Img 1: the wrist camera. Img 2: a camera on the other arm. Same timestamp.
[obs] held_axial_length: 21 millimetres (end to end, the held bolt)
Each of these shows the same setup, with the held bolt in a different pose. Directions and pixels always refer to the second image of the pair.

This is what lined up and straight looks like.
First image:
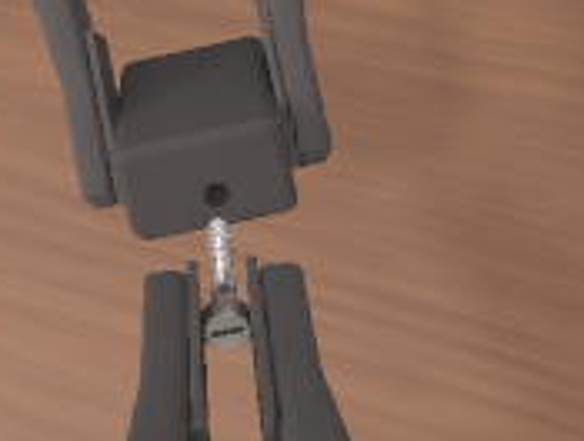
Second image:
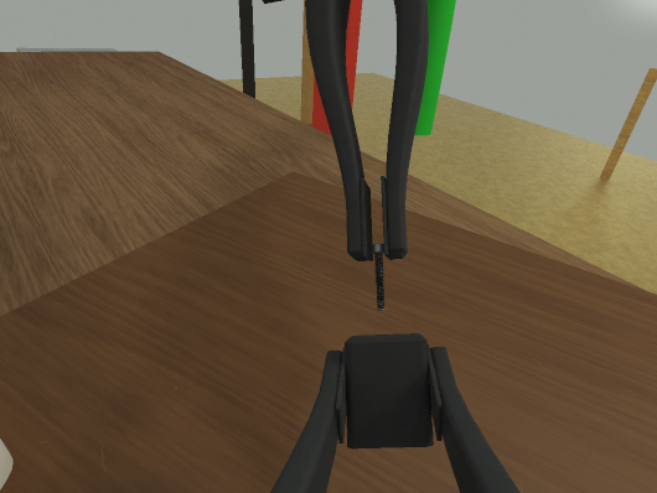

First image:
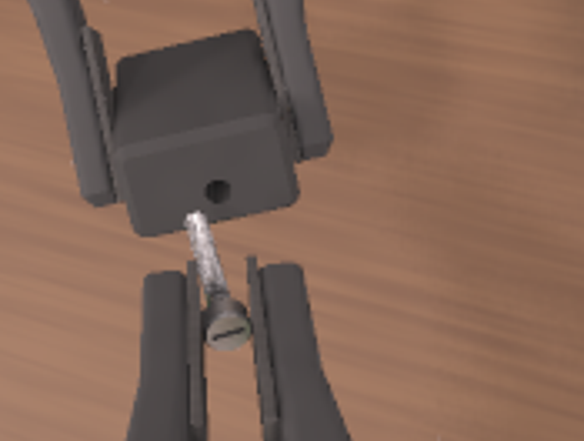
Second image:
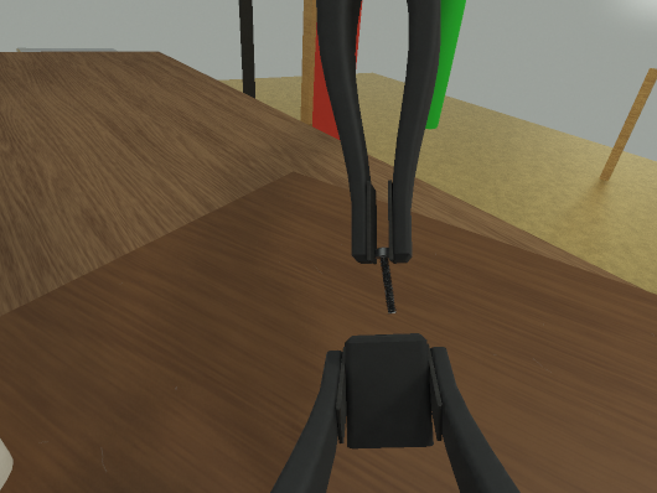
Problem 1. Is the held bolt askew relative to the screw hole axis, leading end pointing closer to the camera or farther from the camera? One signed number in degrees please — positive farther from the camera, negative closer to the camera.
-4
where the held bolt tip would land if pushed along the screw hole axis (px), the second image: (393, 335)
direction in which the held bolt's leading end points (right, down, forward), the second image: [0.13, 0.95, -0.28]

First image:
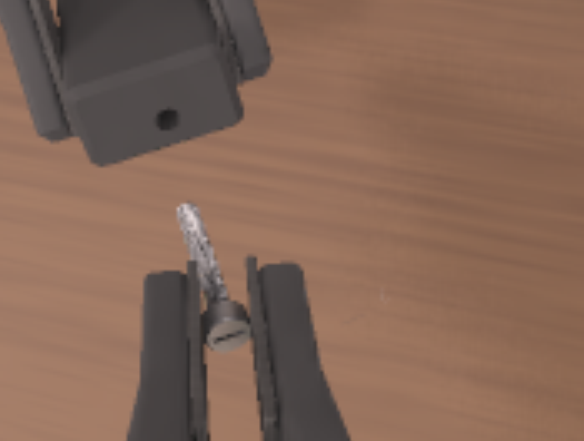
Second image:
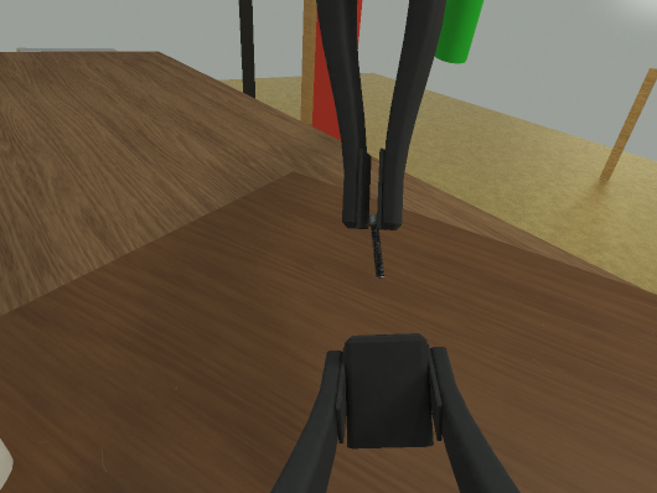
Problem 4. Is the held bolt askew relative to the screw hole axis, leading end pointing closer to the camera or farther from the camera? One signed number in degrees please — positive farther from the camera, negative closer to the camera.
-2
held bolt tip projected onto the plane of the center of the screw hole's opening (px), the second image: (382, 335)
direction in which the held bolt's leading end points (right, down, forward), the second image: [0.11, 0.96, -0.24]

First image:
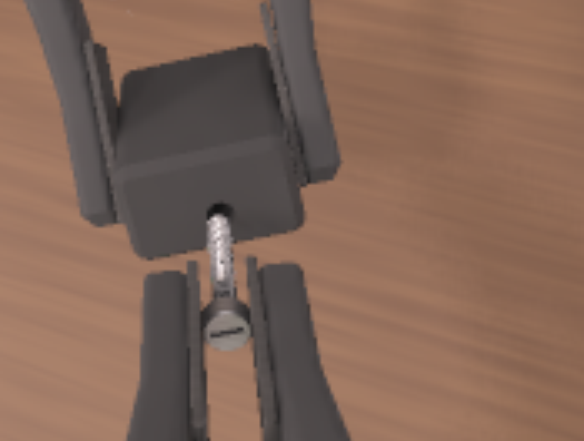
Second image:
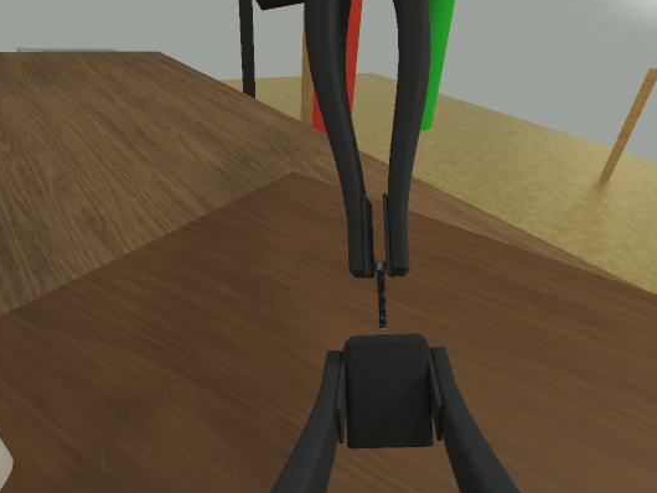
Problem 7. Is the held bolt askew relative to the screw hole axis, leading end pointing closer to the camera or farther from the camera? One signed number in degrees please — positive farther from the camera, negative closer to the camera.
0
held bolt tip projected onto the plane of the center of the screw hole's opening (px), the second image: (383, 335)
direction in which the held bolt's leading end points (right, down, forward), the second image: [0.04, 0.98, -0.21]

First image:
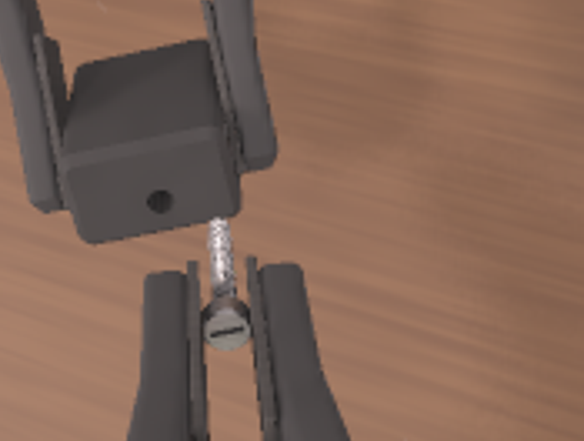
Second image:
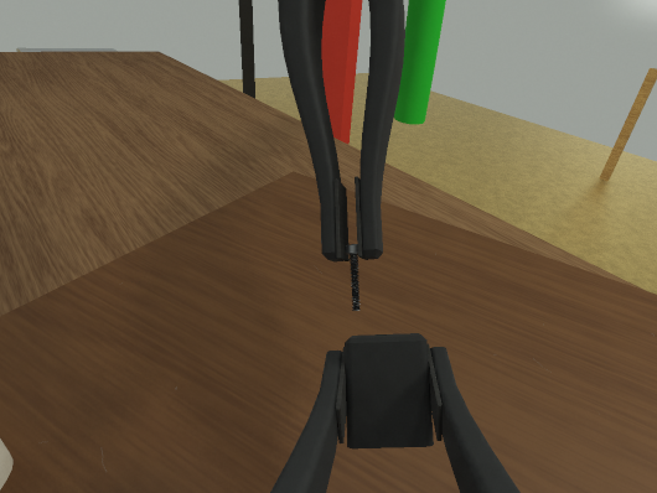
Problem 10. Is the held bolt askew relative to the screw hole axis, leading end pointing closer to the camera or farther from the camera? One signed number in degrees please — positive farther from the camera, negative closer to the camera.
2
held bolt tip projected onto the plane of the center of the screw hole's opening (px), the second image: (356, 336)
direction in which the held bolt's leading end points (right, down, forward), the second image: [0.05, 0.98, -0.17]
